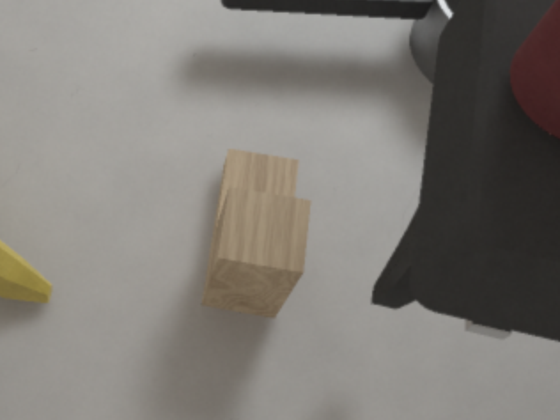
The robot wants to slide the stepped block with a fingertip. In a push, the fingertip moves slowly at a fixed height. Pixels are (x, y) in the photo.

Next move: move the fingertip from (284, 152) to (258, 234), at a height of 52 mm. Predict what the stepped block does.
It slides along with almost no turn.
